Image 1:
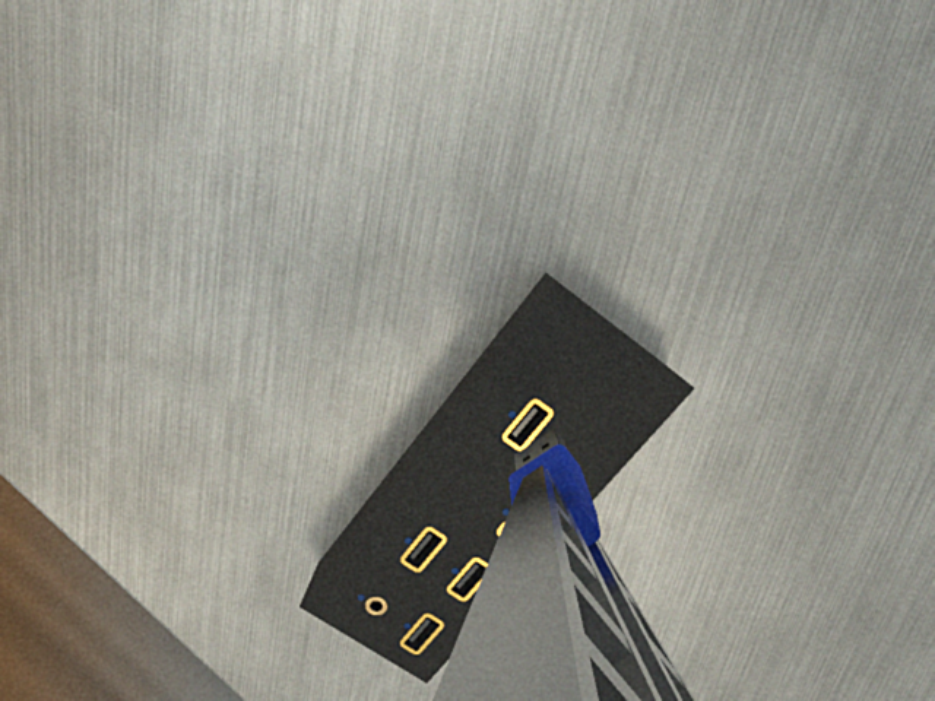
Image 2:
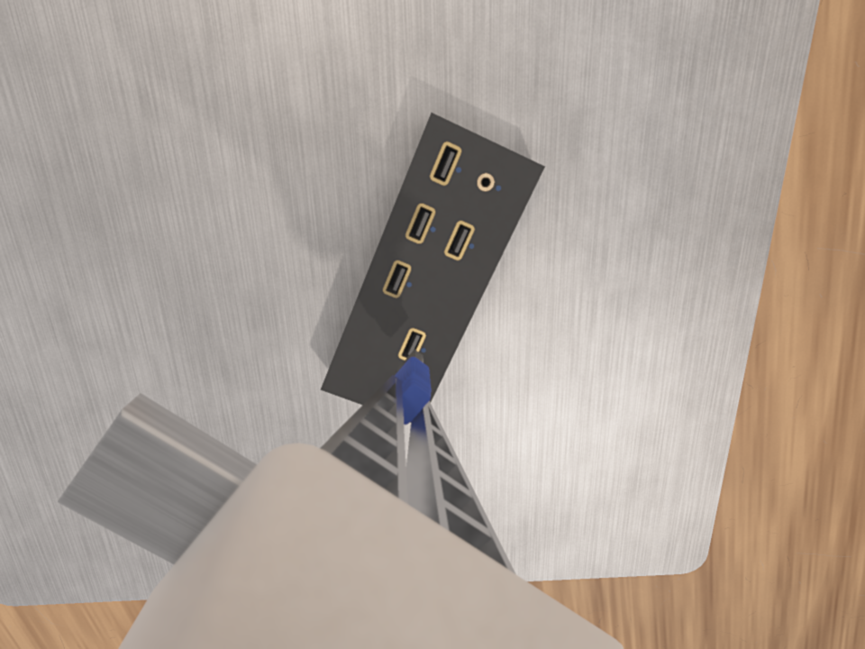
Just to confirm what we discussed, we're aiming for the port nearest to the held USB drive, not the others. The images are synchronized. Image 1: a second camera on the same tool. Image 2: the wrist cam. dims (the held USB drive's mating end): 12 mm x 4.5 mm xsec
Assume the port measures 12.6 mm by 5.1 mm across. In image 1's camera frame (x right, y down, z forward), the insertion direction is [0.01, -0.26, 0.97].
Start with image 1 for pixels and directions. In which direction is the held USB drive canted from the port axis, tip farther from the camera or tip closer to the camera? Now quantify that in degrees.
1° closer
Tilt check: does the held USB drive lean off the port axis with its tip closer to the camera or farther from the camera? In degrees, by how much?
1° closer
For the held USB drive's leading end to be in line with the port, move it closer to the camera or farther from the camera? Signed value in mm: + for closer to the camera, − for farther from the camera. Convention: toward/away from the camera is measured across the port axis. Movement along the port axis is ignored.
-0.4
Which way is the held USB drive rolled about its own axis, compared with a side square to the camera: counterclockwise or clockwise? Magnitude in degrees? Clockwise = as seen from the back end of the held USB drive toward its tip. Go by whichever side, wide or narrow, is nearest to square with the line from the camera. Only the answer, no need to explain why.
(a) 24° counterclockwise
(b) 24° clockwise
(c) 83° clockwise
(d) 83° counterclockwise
a
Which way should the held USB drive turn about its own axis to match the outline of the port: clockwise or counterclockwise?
Counterclockwise
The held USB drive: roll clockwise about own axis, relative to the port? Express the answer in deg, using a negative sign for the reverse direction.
16
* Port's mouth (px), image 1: (527, 425)
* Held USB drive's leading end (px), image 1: (539, 448)
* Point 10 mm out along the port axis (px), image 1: (531, 440)
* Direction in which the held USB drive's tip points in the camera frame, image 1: [0.03, -0.28, 0.96]
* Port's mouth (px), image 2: (411, 345)
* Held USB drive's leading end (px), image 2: (409, 363)
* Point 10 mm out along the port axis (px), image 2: (411, 354)
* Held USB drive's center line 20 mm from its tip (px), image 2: (409, 384)
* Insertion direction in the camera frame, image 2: [-0.03, -0.34, 0.94]
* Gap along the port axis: 16.0 mm
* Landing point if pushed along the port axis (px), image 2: (409, 347)
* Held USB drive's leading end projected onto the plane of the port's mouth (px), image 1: (531, 422)
